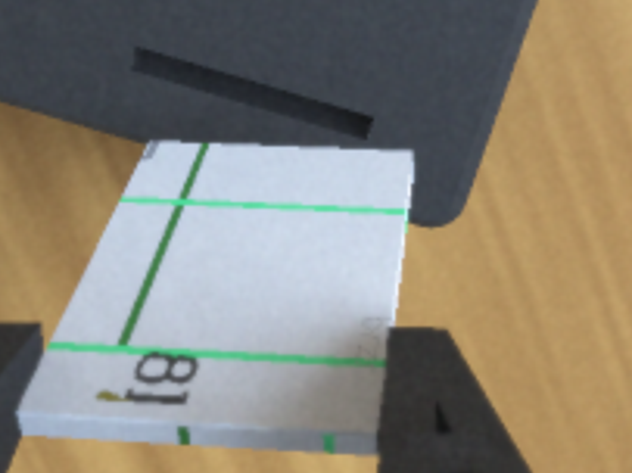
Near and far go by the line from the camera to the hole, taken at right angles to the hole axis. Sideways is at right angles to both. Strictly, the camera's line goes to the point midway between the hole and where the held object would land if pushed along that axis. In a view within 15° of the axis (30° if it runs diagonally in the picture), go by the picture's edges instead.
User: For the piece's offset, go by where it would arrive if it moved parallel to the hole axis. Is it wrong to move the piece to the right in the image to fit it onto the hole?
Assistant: Yes
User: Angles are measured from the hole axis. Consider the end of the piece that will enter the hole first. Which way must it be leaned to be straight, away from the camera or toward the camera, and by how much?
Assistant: Away from the camera, 9.7°
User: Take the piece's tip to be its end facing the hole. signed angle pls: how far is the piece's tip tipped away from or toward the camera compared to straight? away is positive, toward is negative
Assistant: -9.7°
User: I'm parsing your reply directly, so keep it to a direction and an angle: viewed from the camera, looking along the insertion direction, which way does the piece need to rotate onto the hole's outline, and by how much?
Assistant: clockwise 16.8°
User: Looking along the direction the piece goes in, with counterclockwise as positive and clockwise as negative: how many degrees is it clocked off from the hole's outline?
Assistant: 16.8°
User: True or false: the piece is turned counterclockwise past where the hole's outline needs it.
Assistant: True
